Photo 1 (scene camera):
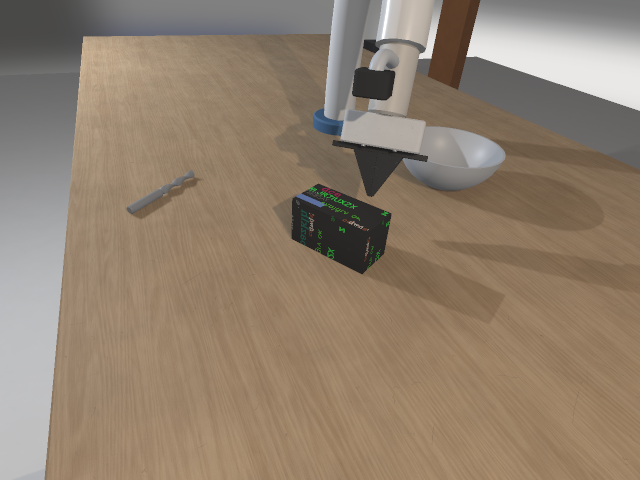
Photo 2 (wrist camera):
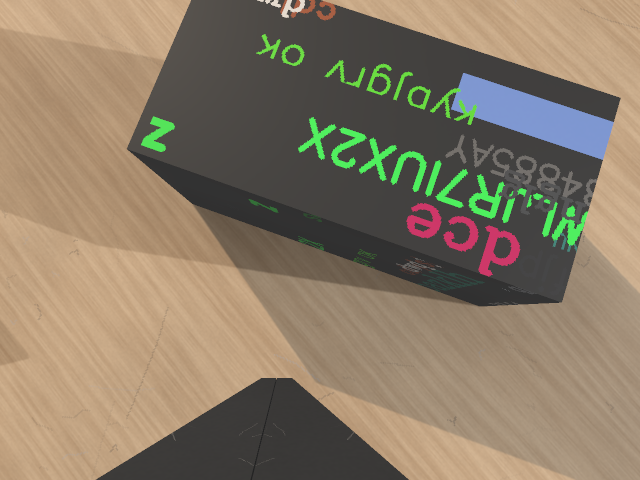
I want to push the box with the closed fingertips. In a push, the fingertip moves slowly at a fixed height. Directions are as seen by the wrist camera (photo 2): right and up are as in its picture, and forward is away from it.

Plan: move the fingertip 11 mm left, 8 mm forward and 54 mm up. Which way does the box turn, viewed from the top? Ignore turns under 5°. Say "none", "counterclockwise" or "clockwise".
clockwise

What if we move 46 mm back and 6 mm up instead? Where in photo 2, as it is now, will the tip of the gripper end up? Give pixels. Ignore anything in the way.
(245, 467)

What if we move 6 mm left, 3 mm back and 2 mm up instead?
(249, 392)

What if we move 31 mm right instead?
(422, 398)
